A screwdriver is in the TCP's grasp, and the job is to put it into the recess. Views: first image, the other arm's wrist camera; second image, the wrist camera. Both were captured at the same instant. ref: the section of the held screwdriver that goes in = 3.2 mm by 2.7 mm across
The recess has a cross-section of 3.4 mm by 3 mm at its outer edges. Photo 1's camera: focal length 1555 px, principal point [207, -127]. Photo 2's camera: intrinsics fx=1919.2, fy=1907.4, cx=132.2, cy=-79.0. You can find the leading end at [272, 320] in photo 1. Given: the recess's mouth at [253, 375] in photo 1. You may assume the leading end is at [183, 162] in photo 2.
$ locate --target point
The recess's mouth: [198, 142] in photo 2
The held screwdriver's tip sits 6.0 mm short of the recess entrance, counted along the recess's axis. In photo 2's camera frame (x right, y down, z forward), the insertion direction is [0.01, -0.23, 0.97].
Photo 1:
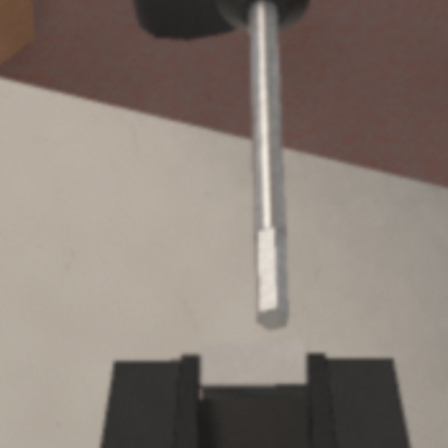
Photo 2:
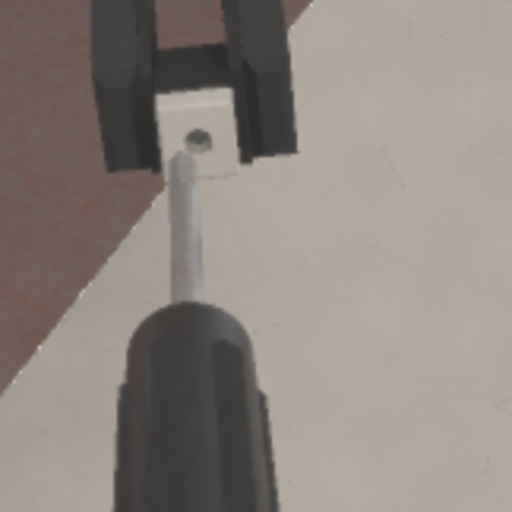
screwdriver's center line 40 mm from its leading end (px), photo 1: [264, 42]
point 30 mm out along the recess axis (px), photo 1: [249, 141]
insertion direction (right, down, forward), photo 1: [-0.01, 0.54, -0.84]
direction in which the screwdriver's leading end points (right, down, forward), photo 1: [-0.01, 0.54, -0.84]
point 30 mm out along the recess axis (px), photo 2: [204, 246]
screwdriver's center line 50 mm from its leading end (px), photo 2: [190, 368]
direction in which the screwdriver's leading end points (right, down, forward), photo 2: [0.01, -0.23, 0.97]
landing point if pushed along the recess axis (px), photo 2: [182, 143]
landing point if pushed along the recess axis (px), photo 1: [274, 374]
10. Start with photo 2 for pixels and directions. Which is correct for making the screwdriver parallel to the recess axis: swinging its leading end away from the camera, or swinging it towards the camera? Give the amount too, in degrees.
0°
